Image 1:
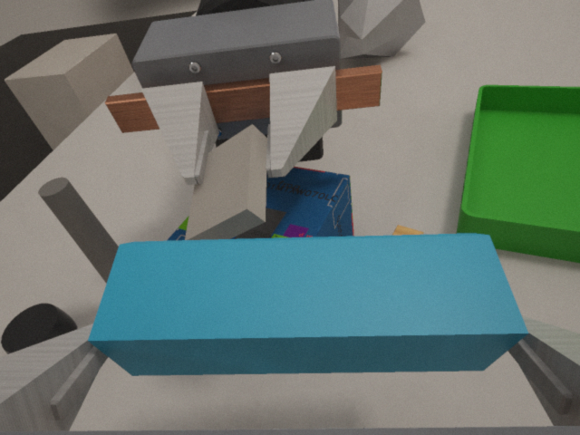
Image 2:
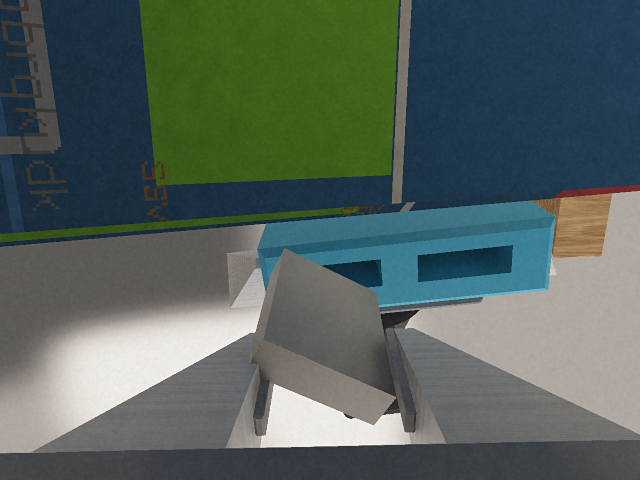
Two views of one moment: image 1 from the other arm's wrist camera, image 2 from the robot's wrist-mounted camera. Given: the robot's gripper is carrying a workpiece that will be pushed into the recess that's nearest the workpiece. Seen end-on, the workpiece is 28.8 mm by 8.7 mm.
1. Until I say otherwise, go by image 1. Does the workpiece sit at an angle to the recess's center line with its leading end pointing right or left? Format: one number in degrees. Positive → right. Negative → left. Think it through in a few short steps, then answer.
Leading end at (223, 232)
30 mm back along its center line: (230, 167)
If it were straight, that would be at (231, 168)
The difference has a component of 1.6 px left
At about 2.67 px/mm, that's 1.6 / 2.67 = 0.6 mm
Its back end leans asin(0.6 / 30) = 1° that way, so its leading end points right
Answer: 1
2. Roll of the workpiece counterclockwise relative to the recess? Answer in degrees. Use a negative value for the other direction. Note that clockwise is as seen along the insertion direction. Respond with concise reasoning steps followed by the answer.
Across its leading end, its midline runs from (214, 226) to (232, 237)
Matched to the recess, that would run from (221, 224) to (225, 239)
So it's rolled about 35° clockwise
Answer: -35
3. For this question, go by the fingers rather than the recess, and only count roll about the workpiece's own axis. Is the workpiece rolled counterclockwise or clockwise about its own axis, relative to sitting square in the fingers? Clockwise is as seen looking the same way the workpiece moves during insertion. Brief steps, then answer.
Across its leading end, its midline runs from (214, 226) to (232, 237)
Square in the fingers, that would run from (220, 224) to (227, 239)
So it's rolled about 30° clockwise
Answer: Clockwise
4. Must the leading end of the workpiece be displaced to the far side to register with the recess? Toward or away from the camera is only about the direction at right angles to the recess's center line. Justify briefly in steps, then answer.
Image 1: leading end at (223, 232), recess at (223, 263)
Image 2: leading end at (323, 282), recess at (335, 277)
Let g be the gap along the axis, d the offset away from image 1's camera, and s the offset to the right in image 1
s ≈ -1.1 mm
In image 1 it looks 10.2 mm out along the axis: 0.86 g - 0.51 d = 10.2
In image 2 it looks 1.2 mm out along the axis: 0.46 g - 0.85 d - 0.26 s = 1.2
Solving: g = 16.5 mm, d = 7.9 mm
Answer: No
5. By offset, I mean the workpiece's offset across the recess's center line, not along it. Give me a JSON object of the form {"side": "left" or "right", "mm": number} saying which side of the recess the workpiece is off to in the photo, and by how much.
{"side": "left", "mm": 1.1}
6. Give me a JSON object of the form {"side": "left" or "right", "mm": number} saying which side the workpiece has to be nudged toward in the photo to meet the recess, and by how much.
{"side": "right", "mm": 1.1}
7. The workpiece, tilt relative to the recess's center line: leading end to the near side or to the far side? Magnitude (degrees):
Far side, 1°
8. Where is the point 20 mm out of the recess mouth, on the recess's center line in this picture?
(229, 209)
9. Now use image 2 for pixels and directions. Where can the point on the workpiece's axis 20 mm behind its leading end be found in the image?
(322, 324)
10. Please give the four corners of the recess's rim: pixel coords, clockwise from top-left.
(288, 269), (380, 259), (382, 285), (292, 295)
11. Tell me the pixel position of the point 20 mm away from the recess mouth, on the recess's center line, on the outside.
(337, 310)
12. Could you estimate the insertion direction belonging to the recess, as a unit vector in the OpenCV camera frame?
[0.01, -0.38, 0.92]
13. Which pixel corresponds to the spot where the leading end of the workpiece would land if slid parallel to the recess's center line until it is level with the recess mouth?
(323, 257)
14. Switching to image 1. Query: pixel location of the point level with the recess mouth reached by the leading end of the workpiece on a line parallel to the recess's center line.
(217, 276)
